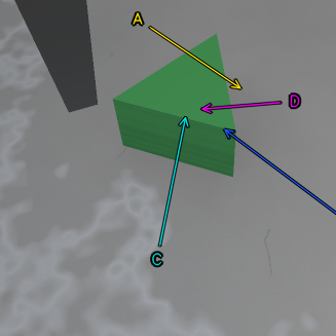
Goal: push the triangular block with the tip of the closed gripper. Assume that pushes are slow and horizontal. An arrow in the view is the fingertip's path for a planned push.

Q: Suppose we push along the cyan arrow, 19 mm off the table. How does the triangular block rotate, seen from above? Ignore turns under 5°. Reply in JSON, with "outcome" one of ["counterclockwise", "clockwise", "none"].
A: {"outcome": "none"}
